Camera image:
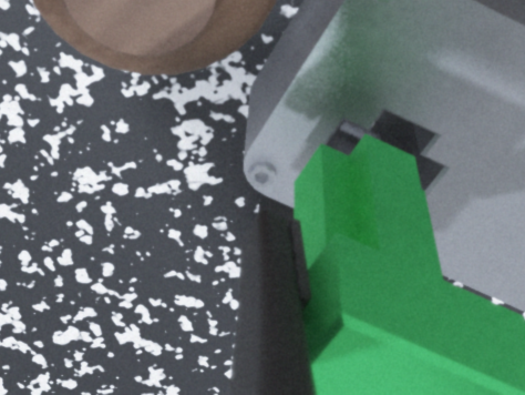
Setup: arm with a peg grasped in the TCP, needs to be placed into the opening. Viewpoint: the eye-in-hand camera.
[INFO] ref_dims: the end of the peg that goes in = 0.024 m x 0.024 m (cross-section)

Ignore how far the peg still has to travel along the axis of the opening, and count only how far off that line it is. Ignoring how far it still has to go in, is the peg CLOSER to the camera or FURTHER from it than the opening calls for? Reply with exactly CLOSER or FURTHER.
CLOSER
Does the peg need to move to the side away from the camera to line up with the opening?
Yes
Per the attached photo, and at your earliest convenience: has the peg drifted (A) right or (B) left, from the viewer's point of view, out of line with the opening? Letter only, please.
B
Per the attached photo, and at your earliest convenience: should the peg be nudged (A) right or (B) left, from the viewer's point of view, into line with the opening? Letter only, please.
A
